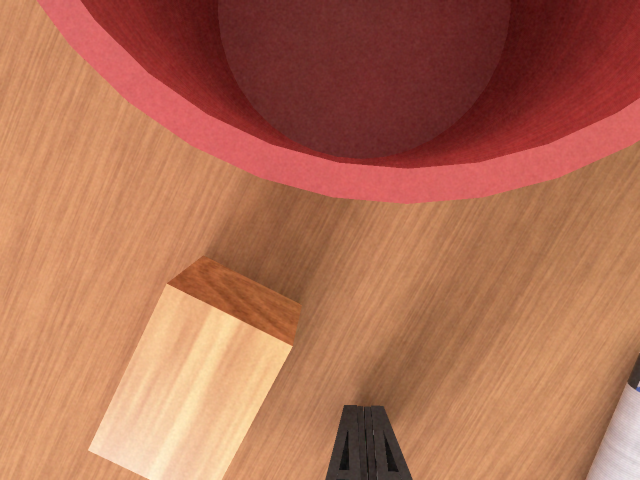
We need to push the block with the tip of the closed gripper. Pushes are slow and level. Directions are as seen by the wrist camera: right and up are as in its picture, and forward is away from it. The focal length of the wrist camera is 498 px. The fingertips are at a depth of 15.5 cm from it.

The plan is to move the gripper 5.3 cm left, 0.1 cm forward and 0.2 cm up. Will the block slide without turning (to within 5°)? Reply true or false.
false

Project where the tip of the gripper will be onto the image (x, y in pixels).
[192, 417]

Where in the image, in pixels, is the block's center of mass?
[204, 370]
